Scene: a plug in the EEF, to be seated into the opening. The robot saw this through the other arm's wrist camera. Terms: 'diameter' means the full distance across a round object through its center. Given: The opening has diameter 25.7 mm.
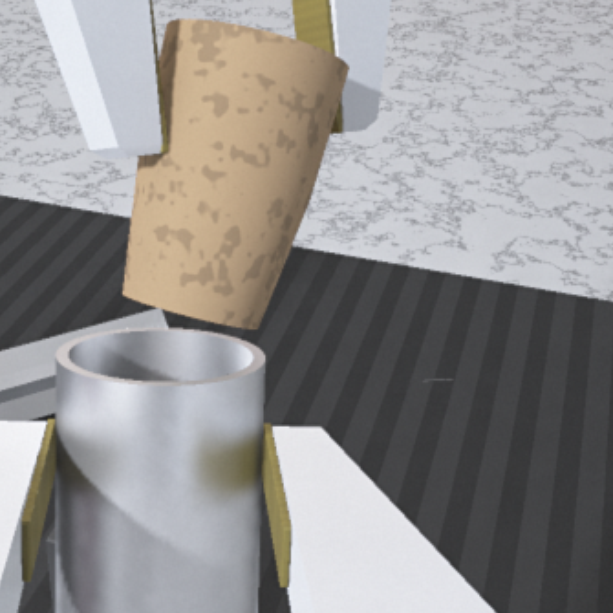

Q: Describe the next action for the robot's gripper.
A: Swing the plug's rear end 13.3 degrees left and 8.8 degrees to the near side, pivoting on its tip. Move the plug 0.4 cm left and 0.5 cm to the near side. Then push it straight in.
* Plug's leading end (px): [190, 310]
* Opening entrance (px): [160, 354]
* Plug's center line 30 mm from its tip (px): [242, 106]
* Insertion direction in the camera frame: [-0.01, 0.99, 0.14]
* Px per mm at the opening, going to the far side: 2.0
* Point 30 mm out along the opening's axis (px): [163, 138]
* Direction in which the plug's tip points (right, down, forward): [-0.25, 0.97, -0.01]
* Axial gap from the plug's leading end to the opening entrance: 0.5 cm
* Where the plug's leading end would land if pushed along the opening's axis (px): [189, 345]
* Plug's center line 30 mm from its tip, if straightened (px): [194, 99]
